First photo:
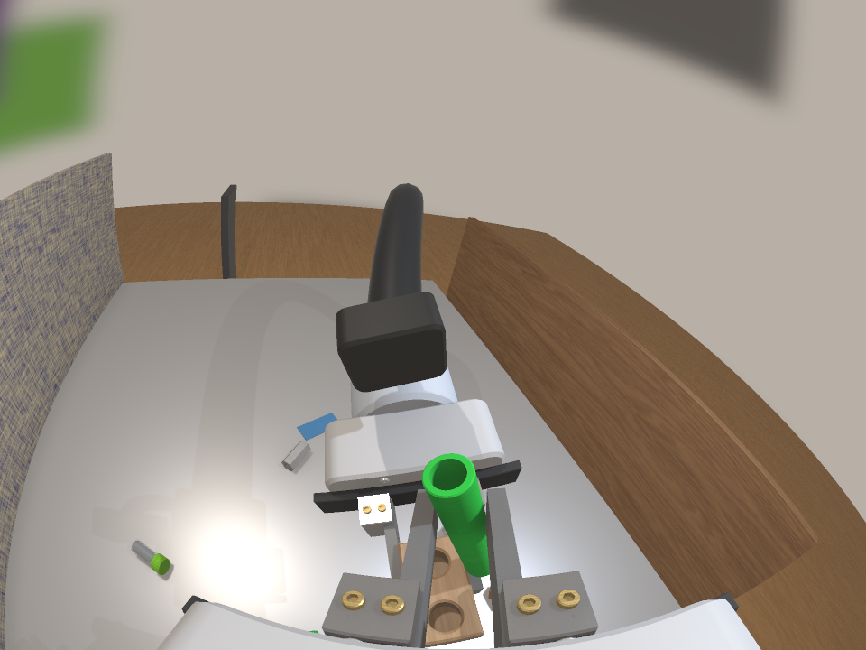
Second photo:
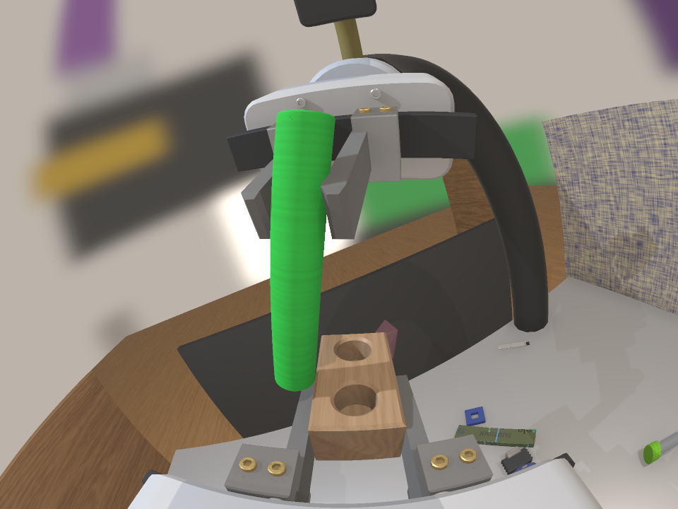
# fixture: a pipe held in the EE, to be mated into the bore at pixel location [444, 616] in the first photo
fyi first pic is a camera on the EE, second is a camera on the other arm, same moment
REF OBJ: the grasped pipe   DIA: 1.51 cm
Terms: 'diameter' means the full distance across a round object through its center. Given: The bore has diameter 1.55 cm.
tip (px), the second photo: (294, 376)
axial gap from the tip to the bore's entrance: 4.5 mm
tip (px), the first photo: (480, 563)
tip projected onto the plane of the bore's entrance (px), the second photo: (296, 384)
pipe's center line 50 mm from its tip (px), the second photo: (297, 246)
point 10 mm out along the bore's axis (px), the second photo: (353, 329)
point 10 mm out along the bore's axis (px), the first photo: (443, 613)
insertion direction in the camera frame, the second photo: [0.06, 0.95, 0.30]

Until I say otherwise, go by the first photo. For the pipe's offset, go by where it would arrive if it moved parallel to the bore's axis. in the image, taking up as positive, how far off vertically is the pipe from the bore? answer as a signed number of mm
+26.1 mm

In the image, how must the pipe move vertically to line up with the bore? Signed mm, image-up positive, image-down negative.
-26.1 mm
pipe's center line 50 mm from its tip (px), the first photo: (466, 524)

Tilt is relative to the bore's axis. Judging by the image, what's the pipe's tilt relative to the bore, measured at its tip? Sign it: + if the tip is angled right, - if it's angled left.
9.0°

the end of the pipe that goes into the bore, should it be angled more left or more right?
left
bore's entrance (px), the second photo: (353, 348)

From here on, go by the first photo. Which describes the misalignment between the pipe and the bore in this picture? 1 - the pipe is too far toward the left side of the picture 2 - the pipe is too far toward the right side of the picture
2
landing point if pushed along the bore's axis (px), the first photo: (480, 565)

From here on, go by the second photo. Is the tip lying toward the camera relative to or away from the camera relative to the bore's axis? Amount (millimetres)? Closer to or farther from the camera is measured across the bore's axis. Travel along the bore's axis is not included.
toward, 19.4 mm
